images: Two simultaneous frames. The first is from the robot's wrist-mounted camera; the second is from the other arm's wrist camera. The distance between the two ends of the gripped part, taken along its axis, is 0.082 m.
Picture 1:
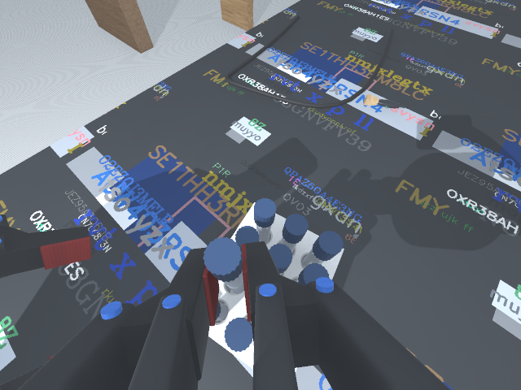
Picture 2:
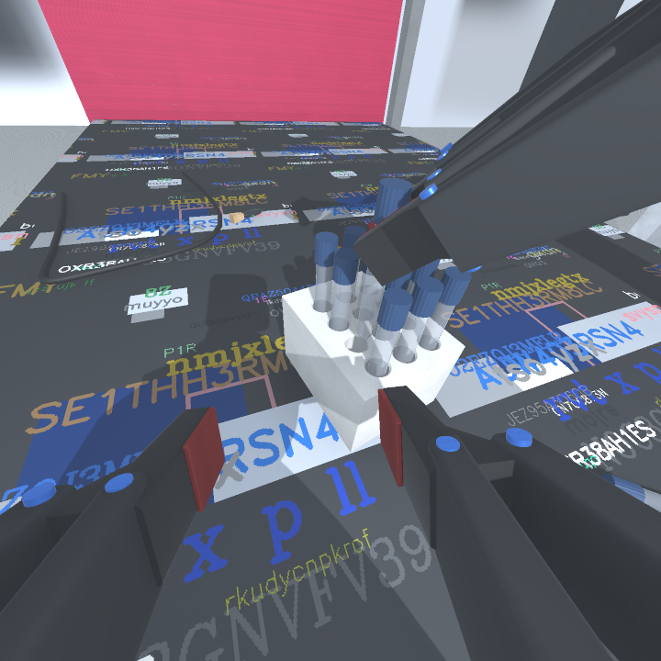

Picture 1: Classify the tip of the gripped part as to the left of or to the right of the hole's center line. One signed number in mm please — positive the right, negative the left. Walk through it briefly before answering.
Leading end at [238, 287], hole at [234, 283]
Gap along the axis ≈ 0.7 mm
Pushed straight in, it lands at [238, 287]
Its miss has a component of 4.6 px to the right
Scale that way ≈ 1.57 px/mm
Offset = 4.6 / 1.57 = 2.9 mm
Final answer: 2.9

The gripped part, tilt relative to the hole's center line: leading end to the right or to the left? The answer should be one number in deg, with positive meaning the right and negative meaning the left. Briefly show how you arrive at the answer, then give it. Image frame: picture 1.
Leading end at [238, 287]
50 mm back along its center line: [231, 273]
If it were straight, that would be at [231, 273]
The difference has a component of 0.0 px to the right
At about 2.29 px/mm, that's 0.0 / 2.29 = 0.0 mm
Its rear end leans asin(0.0 / 50) = 0° that way
Final answer: 0

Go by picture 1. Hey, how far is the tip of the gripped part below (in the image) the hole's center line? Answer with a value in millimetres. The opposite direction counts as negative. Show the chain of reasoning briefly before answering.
Leading end at [238, 287], hole at [234, 283]
Gap along the axis ≈ 0.7 mm
Pushed straight in, it lands at [238, 287]
Its miss has a component of 3.9 px toward the bottom of the picture
Scale that way ≈ 1.68 px/mm
Offset = 3.9 / 1.68 = 2.3 mm
Final answer: 2.3
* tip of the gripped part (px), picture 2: [363, 340]
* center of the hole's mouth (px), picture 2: [356, 343]
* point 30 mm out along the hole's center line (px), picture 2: [365, 300]
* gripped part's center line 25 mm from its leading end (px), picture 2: [370, 305]
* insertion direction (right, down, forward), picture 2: [-0.07, 0.71, 0.70]
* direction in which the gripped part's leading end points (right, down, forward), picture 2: [-0.07, 0.71, 0.70]
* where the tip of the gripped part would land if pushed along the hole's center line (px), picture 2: [362, 341]

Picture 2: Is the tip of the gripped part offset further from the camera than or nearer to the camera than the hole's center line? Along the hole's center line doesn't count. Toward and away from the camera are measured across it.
further
